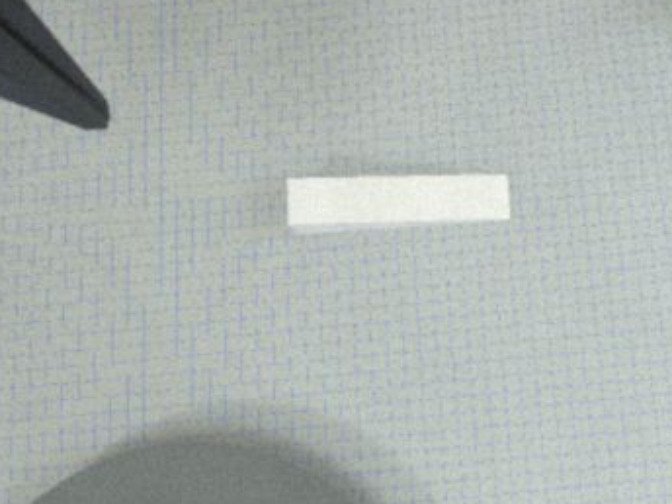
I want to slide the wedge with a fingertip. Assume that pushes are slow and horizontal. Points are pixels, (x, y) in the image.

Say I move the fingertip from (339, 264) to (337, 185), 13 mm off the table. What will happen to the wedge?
It slides, and turns clockwise by about 25° (seen from above).

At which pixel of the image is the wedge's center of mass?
(375, 203)
